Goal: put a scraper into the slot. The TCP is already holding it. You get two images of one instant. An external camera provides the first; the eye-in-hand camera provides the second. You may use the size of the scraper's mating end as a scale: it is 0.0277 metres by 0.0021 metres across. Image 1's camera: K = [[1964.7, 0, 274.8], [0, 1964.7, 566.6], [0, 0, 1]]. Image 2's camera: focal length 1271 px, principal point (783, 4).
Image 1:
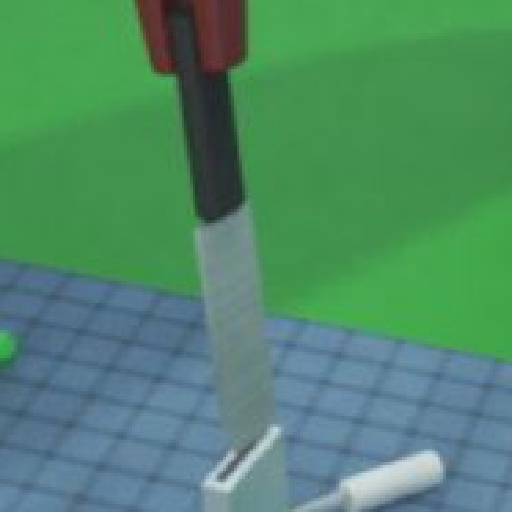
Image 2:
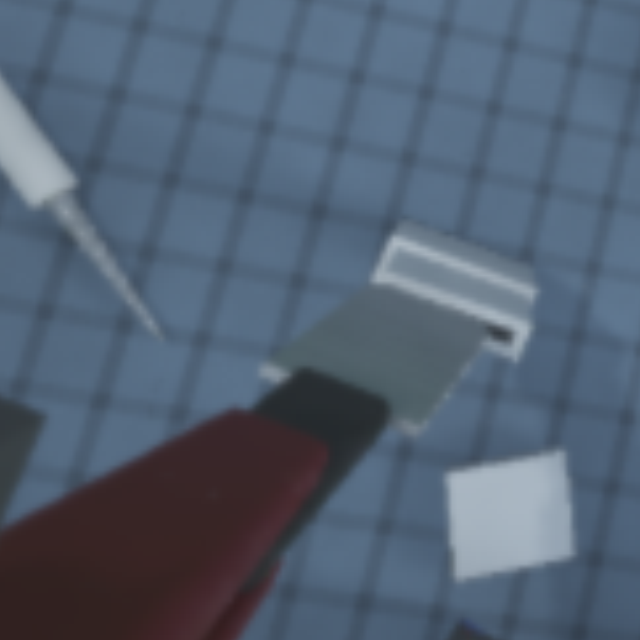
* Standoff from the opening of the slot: 3 mm
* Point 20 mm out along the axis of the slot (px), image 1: (236, 394)
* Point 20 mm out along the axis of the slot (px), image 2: (448, 333)
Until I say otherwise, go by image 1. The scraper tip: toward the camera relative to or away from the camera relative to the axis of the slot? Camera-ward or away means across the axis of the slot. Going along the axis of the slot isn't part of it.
Away
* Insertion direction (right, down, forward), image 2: [-0.23, 0.06, 0.97]
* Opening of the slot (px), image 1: (242, 455)
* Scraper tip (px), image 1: (253, 439)
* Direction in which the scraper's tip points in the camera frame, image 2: [-0.03, -0.01, 1.00]
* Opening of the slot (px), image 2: (451, 315)
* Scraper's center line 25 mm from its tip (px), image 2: (405, 336)
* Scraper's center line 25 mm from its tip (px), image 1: (241, 355)
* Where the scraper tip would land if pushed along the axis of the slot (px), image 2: (436, 302)
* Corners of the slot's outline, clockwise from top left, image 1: (260, 427), (271, 430), (224, 483), (213, 480)
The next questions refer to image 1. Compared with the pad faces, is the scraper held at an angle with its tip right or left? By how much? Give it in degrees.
0°
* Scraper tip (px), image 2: (436, 304)
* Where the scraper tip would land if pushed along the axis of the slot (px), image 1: (254, 448)
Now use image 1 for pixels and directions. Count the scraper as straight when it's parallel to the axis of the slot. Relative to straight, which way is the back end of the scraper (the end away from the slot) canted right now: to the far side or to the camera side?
Far side
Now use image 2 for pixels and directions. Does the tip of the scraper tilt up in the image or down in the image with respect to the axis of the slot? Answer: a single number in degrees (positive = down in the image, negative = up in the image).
-4
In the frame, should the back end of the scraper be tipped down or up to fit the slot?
up
